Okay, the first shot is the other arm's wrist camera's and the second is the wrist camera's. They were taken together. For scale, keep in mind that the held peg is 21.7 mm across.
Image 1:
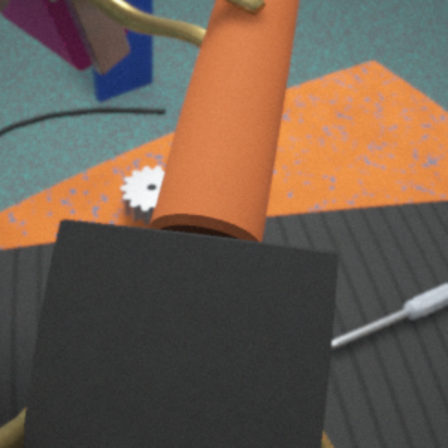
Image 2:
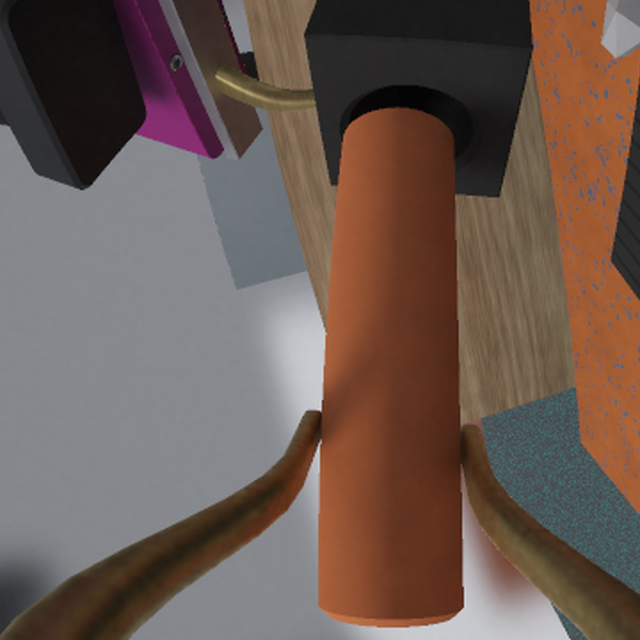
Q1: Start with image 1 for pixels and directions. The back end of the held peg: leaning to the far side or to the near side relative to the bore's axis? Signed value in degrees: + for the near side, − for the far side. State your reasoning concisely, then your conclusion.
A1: Leading end at [203, 246]
50 mm back along its center line: [245, 55]
If it were straight, that would be at [234, 43]
The difference has a component of 9.0 px to the far side
At about 2.66 px/mm, that's 9.0 / 2.66 = 3.4 mm
Its back end leans asin(3.4 / 50) = 4° that way, so its leading end points to the near side
Final answer: -4

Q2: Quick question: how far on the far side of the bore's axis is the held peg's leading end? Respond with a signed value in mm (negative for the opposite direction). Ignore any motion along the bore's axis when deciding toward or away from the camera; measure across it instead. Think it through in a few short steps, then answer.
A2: Image 1: leading end at [203, 246], bore at [214, 265]
Image 2: leading end at [398, 138], bore at [410, 136]
Let g be the gap along the axis, d the offset away from image 1's camera, and s the offset to the right in image 1
s ≈ -2.6 mm
In image 1 it looks 3.3 mm out along the axis: 0.97 g - 0.25 d = 3.3
In image 2 it looks -2.2 mm across the axis (right is positive): 0.99 d + 0.13 s = -2.2
Solving: g = 2.9 mm, d = -1.9 mm
Final answer: -1.9

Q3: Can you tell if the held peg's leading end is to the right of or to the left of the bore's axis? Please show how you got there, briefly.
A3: Leading end at [203, 246], bore at [214, 265]
Gap along the axis ≈ 3.0 mm
Pushed straight in, it lands at [201, 261]
Its miss has a component of 13.8 px left
Scale that way ≈ 5.26 px/mm
Offset = 13.8 / 5.26 = 2.6 mm
Final answer: left

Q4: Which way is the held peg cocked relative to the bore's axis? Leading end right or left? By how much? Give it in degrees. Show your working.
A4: Leading end at [203, 246]
50 mm back along its center line: [245, 55]
If it were straight, that would be at [234, 43]
The difference has a component of 12.9 px right
At about 4.24 px/mm, that's 12.9 / 4.24 = 3.0 mm
Its back end leans asin(3.0 / 50) = 3° that way, so its leading end points left
Final answer: 3° left
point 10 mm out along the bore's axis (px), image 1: [221, 216]
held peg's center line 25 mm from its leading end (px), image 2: [394, 252]
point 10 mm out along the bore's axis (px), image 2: [405, 175]
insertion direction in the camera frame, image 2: [0.05, -0.88, 0.47]
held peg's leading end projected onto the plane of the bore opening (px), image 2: [400, 127]

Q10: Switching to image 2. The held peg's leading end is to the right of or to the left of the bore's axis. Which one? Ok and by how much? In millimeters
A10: 2.2 mm left
